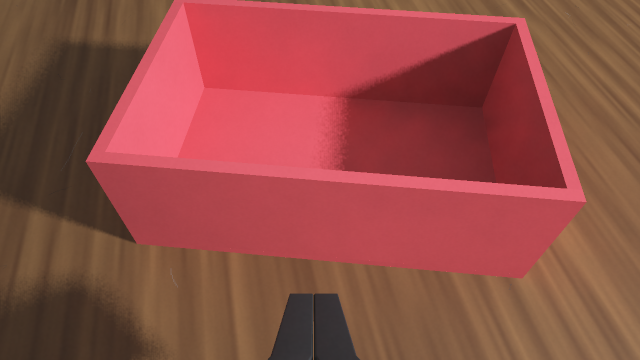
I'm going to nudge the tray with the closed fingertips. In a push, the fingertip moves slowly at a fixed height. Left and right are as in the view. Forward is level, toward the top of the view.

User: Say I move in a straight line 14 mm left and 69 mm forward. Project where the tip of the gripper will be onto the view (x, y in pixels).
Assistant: (271, 121)

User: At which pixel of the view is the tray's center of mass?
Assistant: (336, 138)

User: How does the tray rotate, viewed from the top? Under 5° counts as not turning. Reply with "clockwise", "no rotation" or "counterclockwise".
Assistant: clockwise
